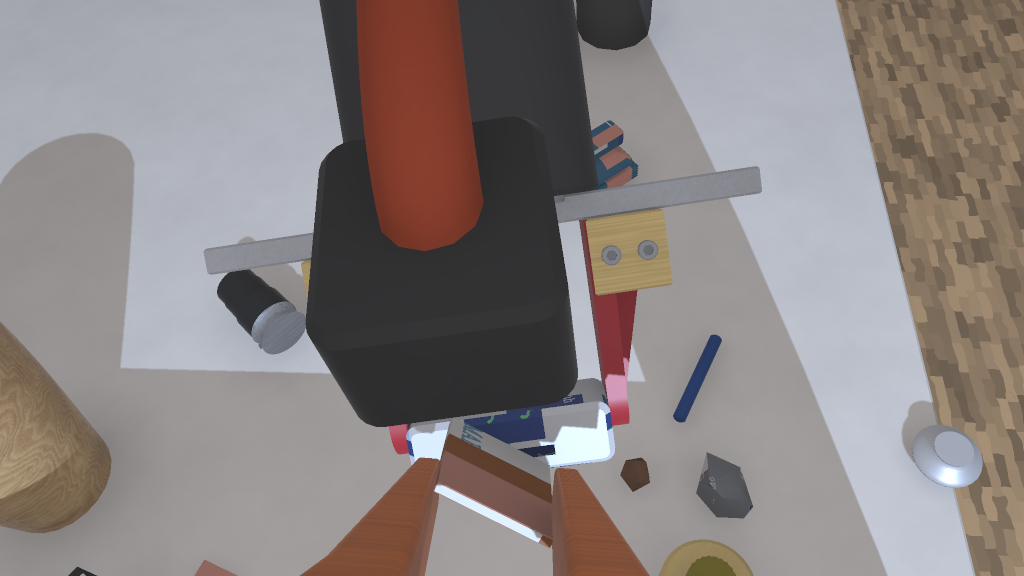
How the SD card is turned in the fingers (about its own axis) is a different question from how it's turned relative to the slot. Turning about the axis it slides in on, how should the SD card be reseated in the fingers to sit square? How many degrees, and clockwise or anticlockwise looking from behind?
23.8 degrees anticlockwise

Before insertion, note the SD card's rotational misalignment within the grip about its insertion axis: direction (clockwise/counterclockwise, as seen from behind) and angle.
Clockwise, 23.8°

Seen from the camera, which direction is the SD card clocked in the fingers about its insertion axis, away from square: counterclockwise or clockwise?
clockwise

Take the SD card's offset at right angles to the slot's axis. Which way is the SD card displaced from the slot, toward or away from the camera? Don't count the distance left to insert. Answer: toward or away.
toward

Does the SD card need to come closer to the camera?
No.

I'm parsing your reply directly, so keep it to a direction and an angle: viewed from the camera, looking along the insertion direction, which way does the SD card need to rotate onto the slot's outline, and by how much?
counterclockwise 36.7°

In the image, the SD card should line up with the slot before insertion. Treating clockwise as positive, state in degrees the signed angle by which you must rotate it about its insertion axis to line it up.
-36.7°
